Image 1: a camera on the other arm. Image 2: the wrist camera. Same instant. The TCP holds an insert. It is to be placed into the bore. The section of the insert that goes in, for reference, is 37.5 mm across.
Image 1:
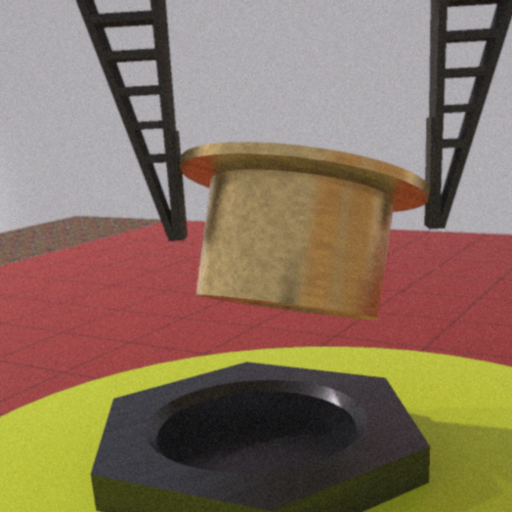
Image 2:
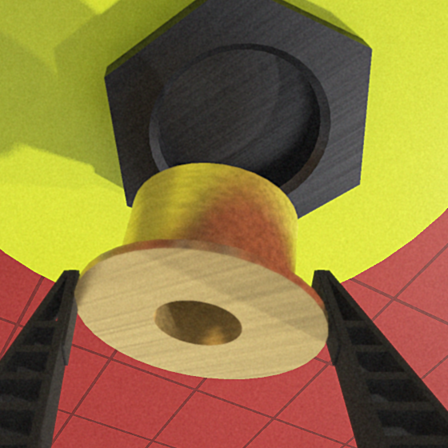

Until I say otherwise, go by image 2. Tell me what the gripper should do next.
Tilt the insert's rear end 13° to the right and 16° toward the viewer, pivoting on its leading end. Move the insert 9 mm to the right and 11 mm toward the viewer. Then slide it straight in.

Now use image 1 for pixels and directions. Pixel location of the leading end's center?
(286, 307)

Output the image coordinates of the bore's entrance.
(255, 419)

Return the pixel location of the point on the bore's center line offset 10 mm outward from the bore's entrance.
(253, 373)

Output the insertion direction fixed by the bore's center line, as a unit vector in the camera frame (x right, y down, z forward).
[0.05, 0.93, 0.35]

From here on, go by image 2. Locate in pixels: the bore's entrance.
(239, 134)

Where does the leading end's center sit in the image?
(213, 221)

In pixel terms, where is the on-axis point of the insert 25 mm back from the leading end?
(198, 317)

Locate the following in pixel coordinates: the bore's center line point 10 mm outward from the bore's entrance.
(243, 152)

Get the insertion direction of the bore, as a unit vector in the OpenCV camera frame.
[0.00, -0.57, 0.82]

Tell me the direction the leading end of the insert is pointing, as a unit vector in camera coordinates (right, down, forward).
[0.17, -0.78, 0.60]

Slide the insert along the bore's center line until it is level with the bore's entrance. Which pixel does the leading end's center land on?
(208, 179)

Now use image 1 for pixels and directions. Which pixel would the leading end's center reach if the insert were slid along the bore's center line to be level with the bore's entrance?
(290, 394)
